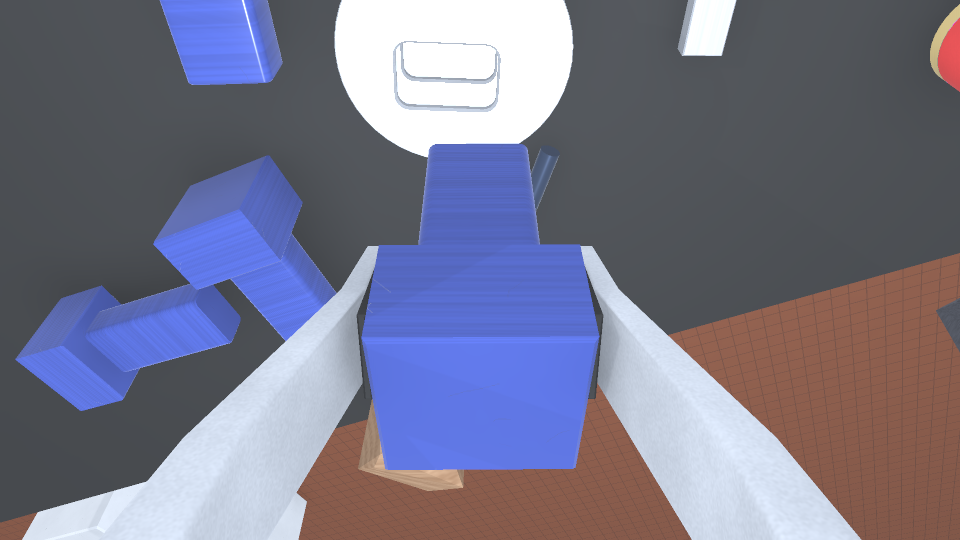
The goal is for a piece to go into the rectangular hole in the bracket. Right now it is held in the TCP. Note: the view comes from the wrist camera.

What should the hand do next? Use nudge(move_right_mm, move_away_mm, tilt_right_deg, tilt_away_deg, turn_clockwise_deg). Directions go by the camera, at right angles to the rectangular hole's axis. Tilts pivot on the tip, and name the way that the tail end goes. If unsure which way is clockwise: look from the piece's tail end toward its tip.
nudge(-13.6, -21.3, 0, 0, 2)
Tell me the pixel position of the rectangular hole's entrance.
(446, 78)
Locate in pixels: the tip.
(478, 169)
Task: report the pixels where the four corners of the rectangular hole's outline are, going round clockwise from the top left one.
(394, 42), (499, 47), (495, 110), (397, 107)
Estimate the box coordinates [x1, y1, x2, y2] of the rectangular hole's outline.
[394, 42, 499, 110]
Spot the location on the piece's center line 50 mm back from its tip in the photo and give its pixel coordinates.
(479, 253)
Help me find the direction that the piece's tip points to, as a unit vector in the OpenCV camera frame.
[-0.01, -0.65, 0.76]
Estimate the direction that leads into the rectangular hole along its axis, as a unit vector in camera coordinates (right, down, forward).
[0.00, -0.65, 0.76]
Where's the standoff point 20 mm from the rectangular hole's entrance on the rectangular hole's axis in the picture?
(444, 100)
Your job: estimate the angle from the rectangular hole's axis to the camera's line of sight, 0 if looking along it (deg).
23°
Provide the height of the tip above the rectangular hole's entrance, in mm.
32.3 mm
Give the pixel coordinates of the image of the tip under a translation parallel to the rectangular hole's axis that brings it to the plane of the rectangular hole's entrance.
(478, 129)
